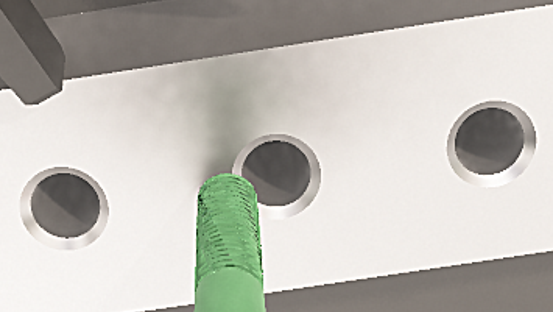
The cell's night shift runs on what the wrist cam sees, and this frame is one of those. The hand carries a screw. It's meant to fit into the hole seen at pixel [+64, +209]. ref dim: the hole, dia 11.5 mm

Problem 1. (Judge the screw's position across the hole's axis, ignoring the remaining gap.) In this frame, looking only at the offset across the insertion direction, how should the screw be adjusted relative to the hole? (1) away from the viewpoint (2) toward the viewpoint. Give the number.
1

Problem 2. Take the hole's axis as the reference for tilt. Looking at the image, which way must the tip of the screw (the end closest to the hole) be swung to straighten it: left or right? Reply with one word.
right

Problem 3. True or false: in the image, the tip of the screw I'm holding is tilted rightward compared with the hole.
False

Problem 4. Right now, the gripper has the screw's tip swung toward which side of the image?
Left

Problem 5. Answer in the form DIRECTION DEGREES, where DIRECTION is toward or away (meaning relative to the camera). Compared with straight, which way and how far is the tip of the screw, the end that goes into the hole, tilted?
toward 5.8

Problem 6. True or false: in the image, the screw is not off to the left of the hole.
True

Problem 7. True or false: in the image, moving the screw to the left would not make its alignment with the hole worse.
True

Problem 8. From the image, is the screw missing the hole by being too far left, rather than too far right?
No
